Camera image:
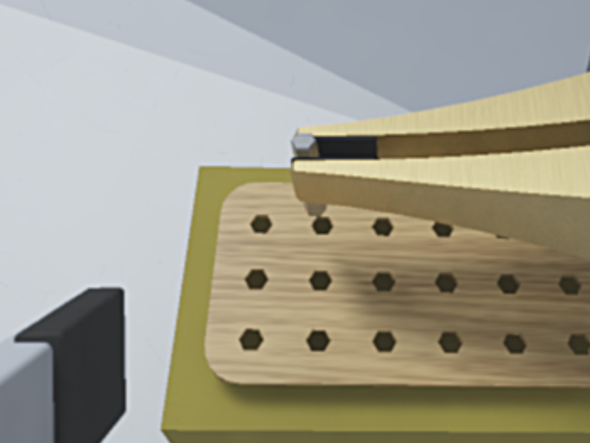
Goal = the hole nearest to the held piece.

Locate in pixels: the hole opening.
(322, 225)

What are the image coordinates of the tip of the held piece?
(316, 208)

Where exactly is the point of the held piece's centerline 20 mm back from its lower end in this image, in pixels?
(309, 174)

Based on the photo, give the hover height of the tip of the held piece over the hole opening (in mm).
23

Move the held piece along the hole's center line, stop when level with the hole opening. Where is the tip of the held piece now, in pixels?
(315, 238)

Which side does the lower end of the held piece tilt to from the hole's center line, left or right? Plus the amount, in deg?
6° right

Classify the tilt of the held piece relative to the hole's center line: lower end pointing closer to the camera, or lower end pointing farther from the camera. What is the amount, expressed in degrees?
6° closer

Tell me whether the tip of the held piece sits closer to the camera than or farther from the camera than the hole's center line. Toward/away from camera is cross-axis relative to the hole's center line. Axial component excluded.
closer

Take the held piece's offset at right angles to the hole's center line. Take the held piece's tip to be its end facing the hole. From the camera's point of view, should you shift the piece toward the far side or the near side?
The far side
